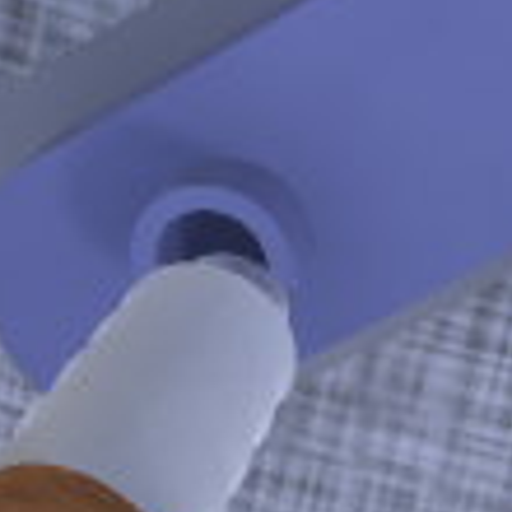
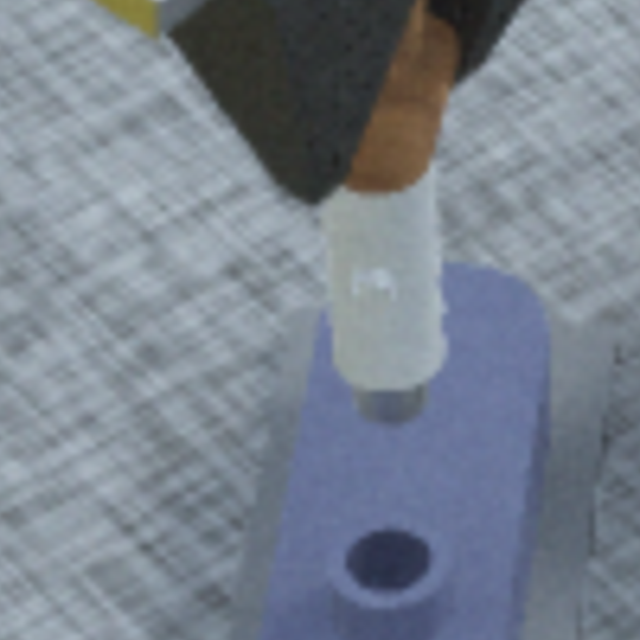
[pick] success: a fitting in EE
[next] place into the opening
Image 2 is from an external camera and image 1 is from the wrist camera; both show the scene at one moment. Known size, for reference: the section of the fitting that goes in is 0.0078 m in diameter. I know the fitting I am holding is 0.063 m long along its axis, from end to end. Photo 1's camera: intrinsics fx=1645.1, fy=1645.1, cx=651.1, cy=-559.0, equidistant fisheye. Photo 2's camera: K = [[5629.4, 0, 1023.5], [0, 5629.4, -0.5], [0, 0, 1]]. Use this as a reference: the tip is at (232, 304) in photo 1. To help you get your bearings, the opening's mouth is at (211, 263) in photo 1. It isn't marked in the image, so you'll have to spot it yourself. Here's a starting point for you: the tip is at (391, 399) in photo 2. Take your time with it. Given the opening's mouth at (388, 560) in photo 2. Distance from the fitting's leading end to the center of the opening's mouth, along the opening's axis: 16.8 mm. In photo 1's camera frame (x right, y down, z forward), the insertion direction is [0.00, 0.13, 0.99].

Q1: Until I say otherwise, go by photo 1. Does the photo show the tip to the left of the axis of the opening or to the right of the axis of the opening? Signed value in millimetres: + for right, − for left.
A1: +6.0

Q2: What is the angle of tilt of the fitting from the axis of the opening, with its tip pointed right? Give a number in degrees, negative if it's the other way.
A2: 0.0

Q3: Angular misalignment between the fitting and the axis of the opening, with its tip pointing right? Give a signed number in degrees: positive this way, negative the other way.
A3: 0.0

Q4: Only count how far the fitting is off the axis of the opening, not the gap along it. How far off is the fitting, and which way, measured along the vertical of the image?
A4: 3.8 mm toward the top
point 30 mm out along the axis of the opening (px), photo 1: (88, 427)
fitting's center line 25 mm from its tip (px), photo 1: (121, 472)
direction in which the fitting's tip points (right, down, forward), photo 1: [0.00, 0.13, 0.99]
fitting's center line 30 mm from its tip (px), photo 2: (379, 191)
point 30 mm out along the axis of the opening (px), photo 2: (376, 360)
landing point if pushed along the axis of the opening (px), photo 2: (397, 510)
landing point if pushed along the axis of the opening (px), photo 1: (285, 223)
